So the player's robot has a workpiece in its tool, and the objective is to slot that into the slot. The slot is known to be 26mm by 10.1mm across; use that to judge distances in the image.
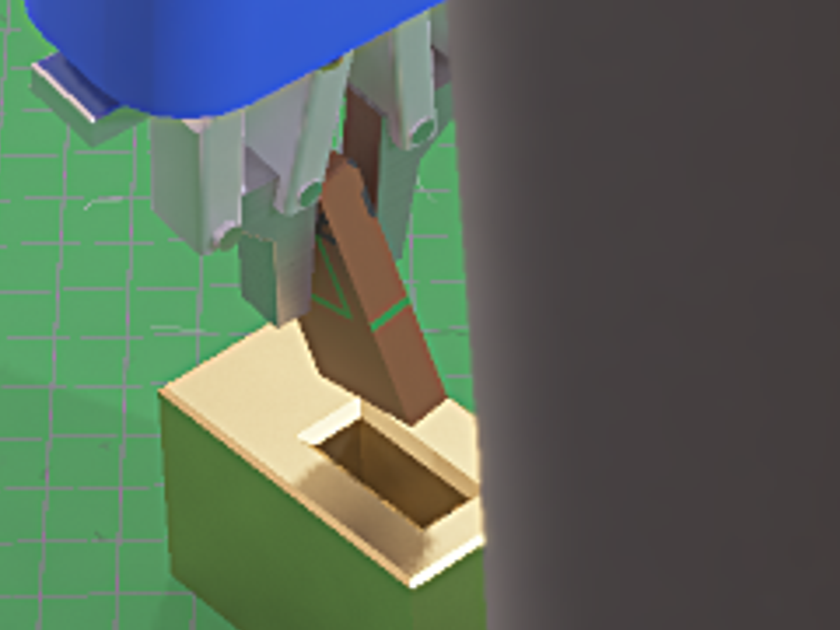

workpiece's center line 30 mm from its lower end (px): (325, 244)
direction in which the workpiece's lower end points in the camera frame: [0.30, 0.76, 0.58]
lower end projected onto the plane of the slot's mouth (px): (385, 458)
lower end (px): (384, 389)
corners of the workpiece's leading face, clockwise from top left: (324, 377), (356, 352), (444, 401), (412, 427)
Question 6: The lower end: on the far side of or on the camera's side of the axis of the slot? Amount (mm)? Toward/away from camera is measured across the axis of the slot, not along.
far side, 1 mm
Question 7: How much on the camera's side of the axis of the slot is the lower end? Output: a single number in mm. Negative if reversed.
-1
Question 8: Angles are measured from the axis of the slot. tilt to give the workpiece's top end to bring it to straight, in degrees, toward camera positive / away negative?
+4°
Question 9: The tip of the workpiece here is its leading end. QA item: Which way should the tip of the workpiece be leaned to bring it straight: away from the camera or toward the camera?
The tip should be leaned 4° away from the camera.
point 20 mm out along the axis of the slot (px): (388, 370)
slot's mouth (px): (390, 462)
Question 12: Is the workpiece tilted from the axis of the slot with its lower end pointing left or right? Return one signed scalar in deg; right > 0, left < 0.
16
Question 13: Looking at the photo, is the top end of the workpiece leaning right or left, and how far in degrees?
Left, 16°
